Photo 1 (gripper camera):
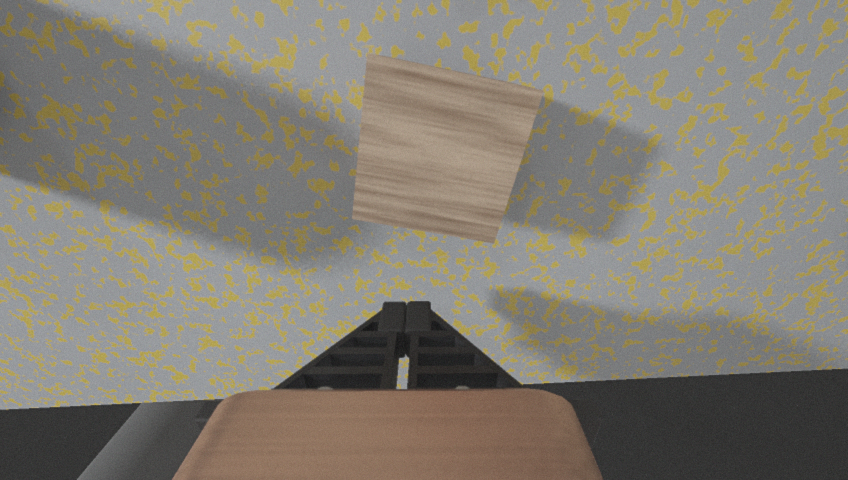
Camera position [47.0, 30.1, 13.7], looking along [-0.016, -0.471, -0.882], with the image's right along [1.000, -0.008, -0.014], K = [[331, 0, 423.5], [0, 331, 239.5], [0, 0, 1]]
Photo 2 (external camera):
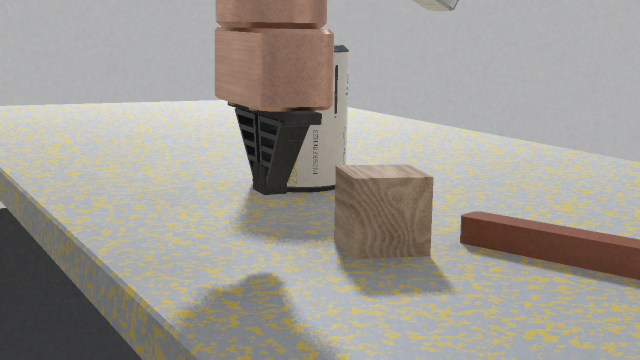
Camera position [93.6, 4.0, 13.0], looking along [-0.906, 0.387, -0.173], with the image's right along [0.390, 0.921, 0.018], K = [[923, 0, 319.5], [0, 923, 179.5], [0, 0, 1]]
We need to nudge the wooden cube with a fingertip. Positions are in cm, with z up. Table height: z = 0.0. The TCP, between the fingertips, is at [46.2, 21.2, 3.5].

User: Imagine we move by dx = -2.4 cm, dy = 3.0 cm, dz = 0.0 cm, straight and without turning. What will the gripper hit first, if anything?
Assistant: Nothing
